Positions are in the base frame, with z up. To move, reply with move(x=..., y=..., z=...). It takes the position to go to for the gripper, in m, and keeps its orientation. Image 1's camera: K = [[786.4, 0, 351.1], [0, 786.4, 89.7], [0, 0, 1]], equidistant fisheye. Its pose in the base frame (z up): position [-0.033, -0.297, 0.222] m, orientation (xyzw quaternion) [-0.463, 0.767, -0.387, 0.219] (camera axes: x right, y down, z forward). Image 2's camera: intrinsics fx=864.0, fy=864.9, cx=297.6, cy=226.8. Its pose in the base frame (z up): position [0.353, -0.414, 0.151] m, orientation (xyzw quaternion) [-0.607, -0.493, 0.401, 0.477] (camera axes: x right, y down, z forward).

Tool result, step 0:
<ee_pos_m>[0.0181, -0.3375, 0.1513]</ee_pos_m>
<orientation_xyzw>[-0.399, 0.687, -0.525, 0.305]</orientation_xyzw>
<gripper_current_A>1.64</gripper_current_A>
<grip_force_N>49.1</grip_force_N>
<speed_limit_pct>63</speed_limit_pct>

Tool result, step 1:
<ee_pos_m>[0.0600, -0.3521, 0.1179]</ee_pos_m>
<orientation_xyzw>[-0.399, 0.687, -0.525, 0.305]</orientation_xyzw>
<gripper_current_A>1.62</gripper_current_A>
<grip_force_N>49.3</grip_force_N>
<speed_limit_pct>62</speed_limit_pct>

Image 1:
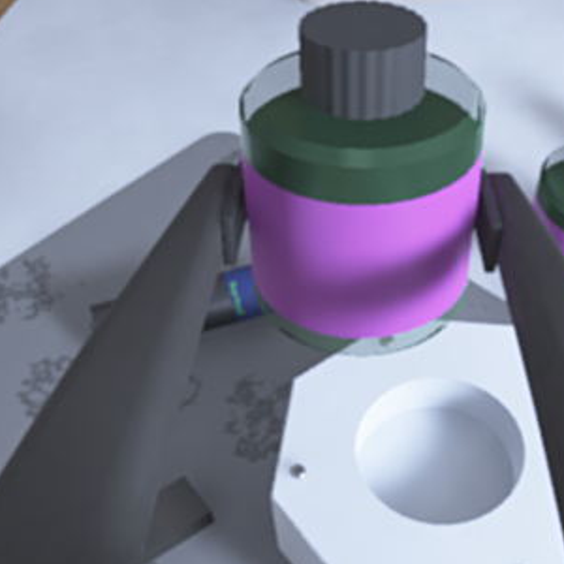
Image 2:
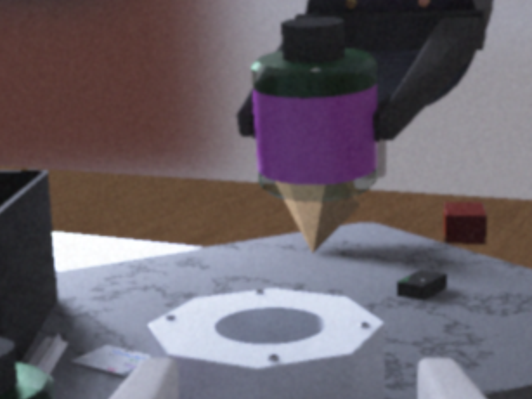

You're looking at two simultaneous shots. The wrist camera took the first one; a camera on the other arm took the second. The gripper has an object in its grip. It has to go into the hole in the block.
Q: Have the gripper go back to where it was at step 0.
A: move(x=0.0181, y=-0.3375, z=0.1513)
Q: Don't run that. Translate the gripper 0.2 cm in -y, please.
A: move(x=0.0600, y=-0.3541, z=0.1179)
